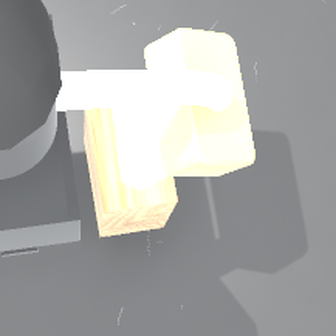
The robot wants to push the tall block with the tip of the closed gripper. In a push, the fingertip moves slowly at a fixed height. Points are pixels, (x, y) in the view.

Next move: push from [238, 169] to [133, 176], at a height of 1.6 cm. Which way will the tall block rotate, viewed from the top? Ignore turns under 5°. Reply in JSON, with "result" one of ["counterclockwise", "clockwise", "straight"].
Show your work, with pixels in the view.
In the view, it goes mostly left.
The center of mass is at [126, 167]. Projected to the push's height, it's at [124, 176].
The push's line passes through the center of mass.
Pushing left, through the center of mass, slides it with almost no turn.
Answer: {"result": "straight"}
